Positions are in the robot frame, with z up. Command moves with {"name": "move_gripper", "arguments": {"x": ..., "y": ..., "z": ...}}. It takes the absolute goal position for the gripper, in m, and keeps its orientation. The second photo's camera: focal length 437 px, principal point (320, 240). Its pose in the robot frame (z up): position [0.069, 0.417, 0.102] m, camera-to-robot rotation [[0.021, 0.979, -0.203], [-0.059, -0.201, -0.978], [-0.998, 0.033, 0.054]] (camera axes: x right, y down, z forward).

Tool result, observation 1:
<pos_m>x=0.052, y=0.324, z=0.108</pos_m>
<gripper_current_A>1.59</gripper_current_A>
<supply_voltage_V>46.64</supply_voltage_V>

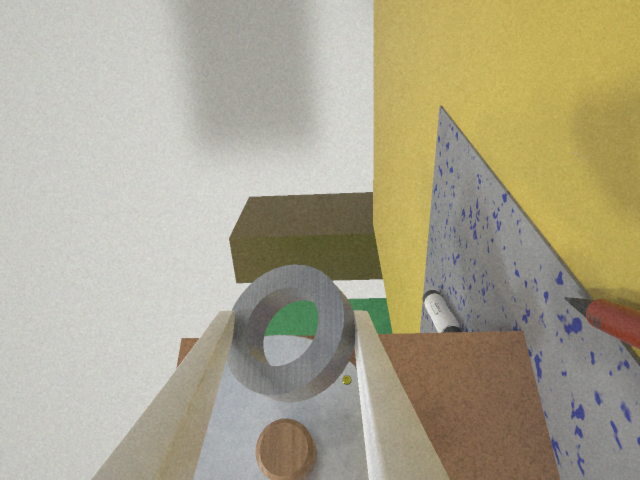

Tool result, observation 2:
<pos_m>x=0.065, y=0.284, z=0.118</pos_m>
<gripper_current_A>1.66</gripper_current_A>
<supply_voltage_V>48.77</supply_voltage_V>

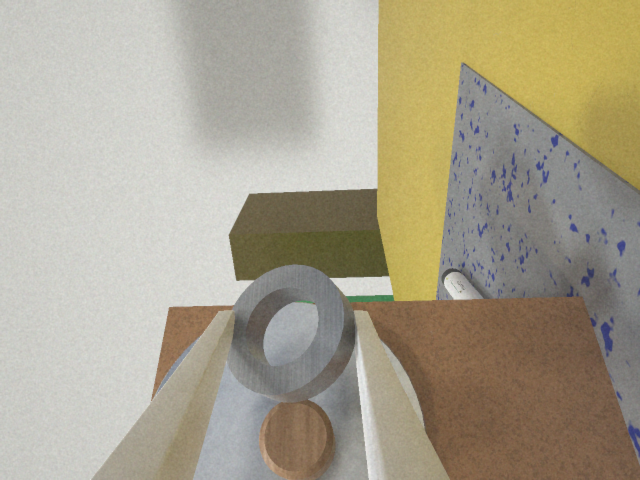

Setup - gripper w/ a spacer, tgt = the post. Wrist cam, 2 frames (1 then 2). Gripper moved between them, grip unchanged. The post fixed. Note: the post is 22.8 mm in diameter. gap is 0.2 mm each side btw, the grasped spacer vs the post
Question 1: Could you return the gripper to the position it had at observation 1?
{"name": "move_gripper", "arguments": {"x": 0.052, "y": 0.324, "z": 0.108}}
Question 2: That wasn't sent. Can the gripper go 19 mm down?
{"name": "move_gripper", "arguments": {"x": 0.065, "y": 0.284, "z": 0.099}}
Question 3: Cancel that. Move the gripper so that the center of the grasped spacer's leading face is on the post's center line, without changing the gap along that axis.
{"name": "move_gripper", "arguments": {"x": 0.089, "y": 0.293, "z": 0.119}}
